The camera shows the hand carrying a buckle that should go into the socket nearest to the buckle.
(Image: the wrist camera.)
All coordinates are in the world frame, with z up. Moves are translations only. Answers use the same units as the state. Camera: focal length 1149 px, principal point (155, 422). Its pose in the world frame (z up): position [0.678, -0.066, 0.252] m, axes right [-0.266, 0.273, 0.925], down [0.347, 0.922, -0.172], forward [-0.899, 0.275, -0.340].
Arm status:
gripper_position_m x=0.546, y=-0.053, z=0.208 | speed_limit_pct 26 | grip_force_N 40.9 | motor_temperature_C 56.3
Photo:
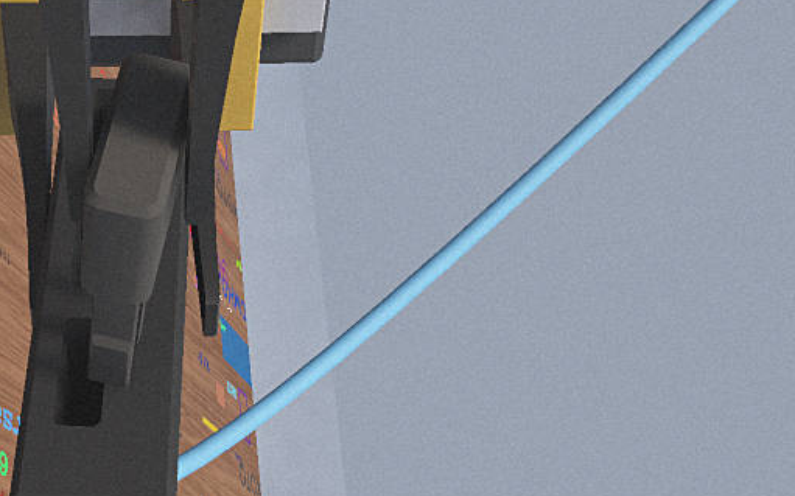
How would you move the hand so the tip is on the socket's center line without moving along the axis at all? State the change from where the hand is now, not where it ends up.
x=0.006, y=0.002, z=-0.005

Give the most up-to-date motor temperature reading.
56.3 C
